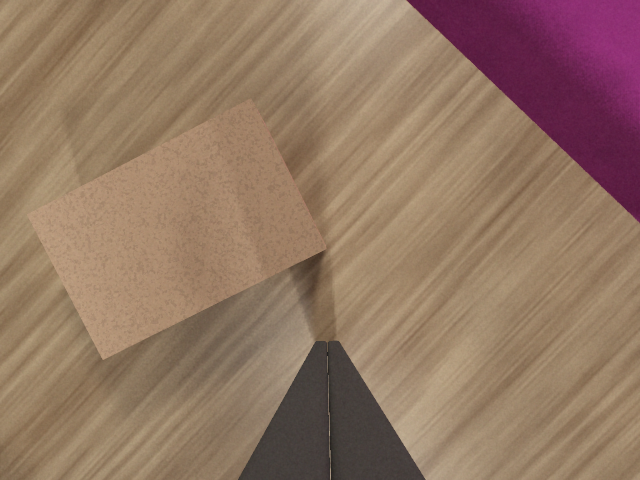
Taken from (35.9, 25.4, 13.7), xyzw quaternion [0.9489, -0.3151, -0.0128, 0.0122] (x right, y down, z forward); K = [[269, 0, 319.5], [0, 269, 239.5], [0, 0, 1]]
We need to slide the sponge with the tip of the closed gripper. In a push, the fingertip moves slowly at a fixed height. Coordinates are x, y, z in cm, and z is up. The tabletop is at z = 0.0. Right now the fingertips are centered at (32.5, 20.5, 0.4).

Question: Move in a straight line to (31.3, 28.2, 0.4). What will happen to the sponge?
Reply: It slides along with almost no turn.

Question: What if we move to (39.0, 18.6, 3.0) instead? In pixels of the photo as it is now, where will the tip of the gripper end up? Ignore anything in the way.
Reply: (490, 323)
